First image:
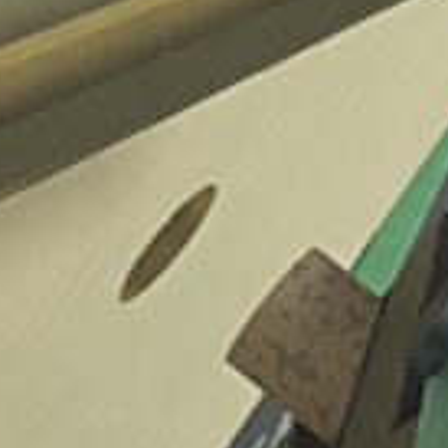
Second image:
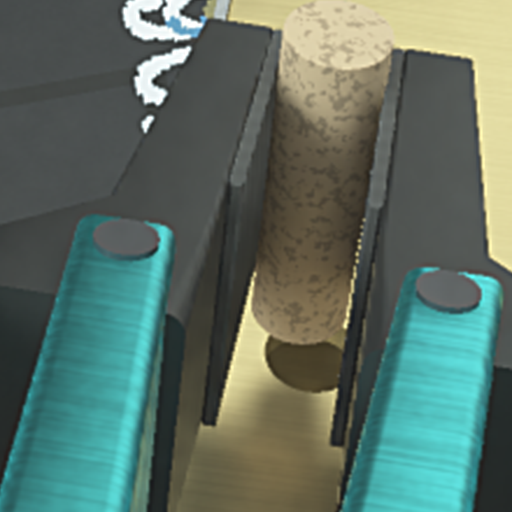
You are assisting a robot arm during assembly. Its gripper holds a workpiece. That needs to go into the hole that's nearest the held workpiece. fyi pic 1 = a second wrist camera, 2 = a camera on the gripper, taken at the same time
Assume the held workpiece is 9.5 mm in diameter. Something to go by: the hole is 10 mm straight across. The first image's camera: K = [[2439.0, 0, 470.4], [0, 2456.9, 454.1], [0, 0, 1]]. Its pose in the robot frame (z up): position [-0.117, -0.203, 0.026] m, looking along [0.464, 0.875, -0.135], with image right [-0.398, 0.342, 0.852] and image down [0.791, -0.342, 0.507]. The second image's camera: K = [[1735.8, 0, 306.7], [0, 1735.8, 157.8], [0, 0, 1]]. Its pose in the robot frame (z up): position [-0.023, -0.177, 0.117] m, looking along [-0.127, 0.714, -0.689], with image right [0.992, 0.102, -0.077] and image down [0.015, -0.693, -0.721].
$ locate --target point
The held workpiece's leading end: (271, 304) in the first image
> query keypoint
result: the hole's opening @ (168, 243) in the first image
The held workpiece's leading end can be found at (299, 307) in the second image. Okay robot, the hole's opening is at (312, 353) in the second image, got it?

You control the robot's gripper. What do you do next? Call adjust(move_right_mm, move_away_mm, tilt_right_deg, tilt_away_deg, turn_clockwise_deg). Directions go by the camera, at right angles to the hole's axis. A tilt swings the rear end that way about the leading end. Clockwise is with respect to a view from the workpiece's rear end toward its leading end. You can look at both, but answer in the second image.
adjust(2.0, 1.1, -1, -2, 0)
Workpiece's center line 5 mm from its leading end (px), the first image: (331, 352)
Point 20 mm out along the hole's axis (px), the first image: (402, 435)
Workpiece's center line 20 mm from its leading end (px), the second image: (320, 158)
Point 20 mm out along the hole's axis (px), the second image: (332, 219)
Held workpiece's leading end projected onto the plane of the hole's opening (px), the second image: (292, 359)
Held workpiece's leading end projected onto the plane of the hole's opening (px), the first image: (175, 225)
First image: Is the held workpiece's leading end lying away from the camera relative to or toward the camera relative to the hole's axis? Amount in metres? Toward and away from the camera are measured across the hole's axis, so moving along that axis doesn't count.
Toward, 0.0019 m
